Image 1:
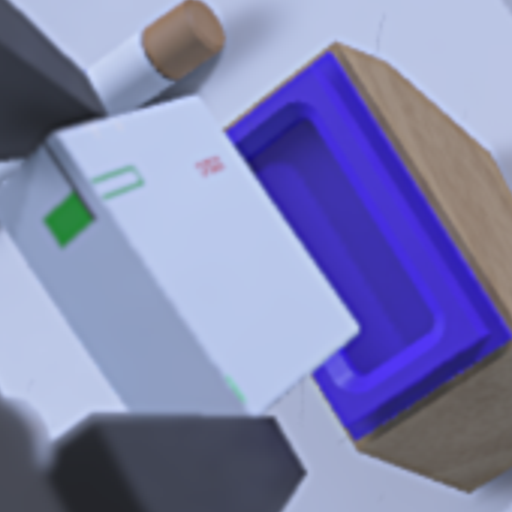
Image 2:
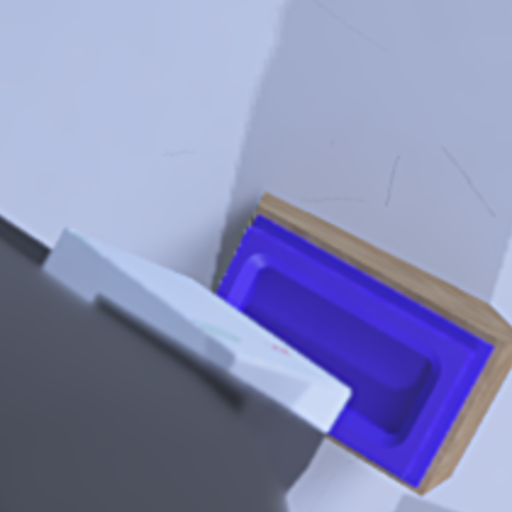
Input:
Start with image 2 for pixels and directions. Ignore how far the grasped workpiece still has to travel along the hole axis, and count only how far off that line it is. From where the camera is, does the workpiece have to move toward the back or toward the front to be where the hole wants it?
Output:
front

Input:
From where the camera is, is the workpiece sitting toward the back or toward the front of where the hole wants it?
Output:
back

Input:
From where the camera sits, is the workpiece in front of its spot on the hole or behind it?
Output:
behind

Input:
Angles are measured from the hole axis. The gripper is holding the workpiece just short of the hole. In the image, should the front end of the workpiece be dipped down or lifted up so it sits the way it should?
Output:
up

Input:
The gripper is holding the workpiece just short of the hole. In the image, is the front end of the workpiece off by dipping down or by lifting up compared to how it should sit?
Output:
down

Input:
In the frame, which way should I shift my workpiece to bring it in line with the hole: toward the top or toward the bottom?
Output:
top

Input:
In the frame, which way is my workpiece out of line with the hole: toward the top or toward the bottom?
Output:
bottom

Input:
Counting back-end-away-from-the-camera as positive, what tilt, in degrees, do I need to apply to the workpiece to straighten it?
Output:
-5 degrees
